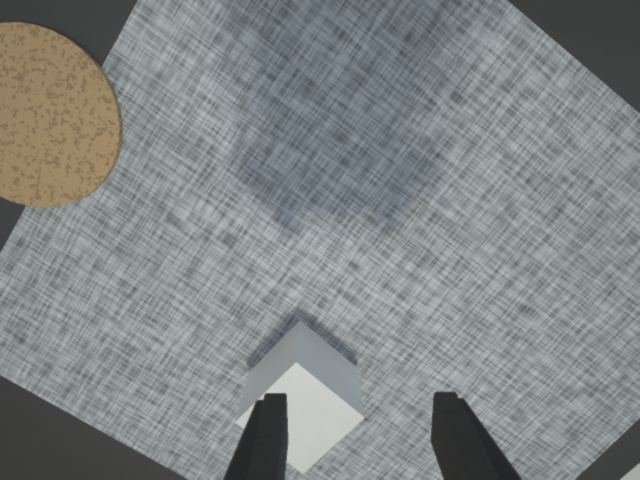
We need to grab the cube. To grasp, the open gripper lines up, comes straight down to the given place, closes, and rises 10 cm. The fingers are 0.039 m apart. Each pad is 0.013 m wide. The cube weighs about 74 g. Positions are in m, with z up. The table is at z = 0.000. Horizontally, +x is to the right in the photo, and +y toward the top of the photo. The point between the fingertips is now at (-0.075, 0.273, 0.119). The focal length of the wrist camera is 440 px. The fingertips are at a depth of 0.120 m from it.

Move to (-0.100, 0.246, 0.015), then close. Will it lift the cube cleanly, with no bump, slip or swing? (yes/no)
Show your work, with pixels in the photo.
Open fingertips: (255, 330) and (330, 329)
Their height above the table: 0.015 m
Way in: clear.
The fingers overlap it by 0.028 m from their tips.
They meet a corner or a slope.
That's too steep for friction to hold.
Answer: no

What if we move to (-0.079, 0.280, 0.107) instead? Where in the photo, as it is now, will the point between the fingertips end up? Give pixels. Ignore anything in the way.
(343, 368)

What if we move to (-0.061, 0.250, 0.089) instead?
(390, 417)

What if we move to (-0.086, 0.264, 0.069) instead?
(317, 351)

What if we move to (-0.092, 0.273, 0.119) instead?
(296, 416)
